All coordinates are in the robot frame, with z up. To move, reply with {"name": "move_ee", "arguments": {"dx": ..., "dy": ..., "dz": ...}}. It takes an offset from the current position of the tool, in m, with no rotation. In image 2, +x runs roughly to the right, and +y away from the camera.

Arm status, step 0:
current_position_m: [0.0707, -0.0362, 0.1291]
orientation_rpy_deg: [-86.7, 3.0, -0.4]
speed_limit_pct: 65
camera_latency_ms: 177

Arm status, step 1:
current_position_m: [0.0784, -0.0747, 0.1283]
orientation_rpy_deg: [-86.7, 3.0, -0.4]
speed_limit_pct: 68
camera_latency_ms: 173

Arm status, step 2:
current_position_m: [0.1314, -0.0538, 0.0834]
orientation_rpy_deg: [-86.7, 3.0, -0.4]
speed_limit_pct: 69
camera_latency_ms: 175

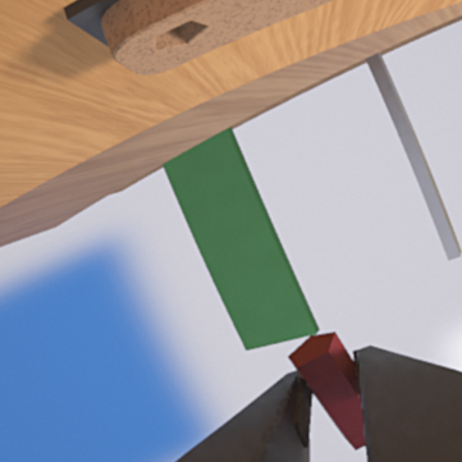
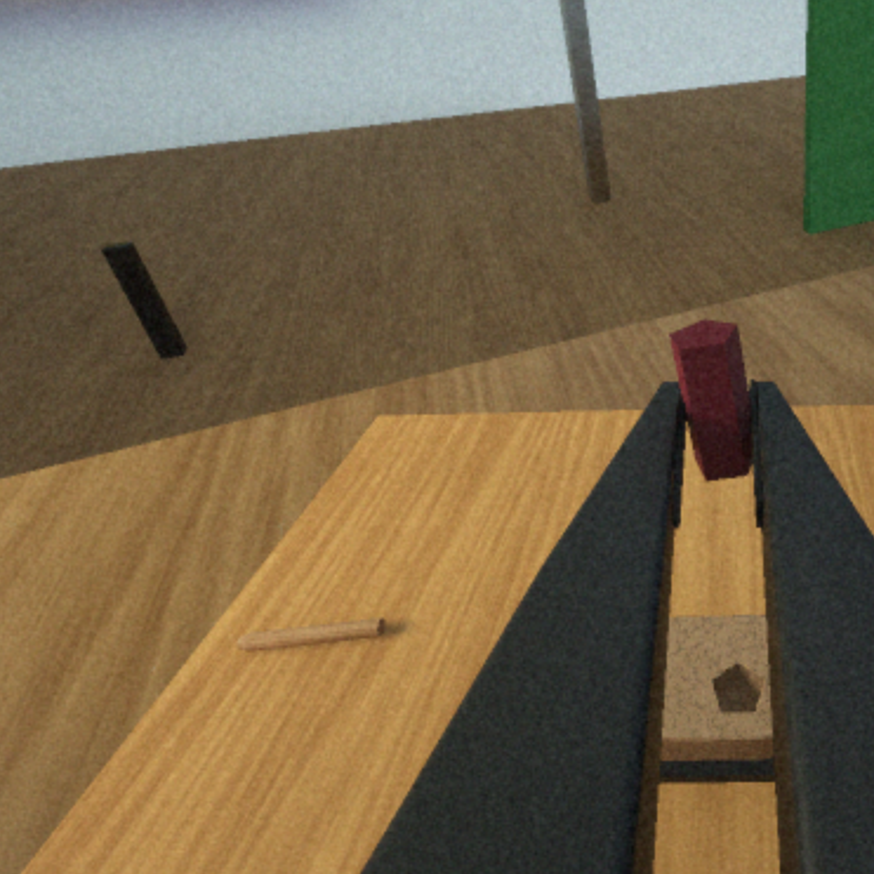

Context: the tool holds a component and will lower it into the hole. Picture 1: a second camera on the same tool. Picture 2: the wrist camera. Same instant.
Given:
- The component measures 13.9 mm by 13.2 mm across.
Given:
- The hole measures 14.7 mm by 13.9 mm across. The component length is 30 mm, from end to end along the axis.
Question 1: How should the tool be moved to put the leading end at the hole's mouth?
{"name": "move_ee", "arguments": {"dx": -0.0003, "dy": 0.0011, "dz": -0.0834}}
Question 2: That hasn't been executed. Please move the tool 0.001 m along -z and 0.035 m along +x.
{"name": "move_ee", "arguments": {"dx": 0.0350, "dy": 0.0000, "dz": -0.0010}}
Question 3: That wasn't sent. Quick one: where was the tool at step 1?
[0.0784, -0.0747, 0.1283]
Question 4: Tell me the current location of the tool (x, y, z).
[0.1314, -0.0538, 0.0834]
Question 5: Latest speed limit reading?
69%
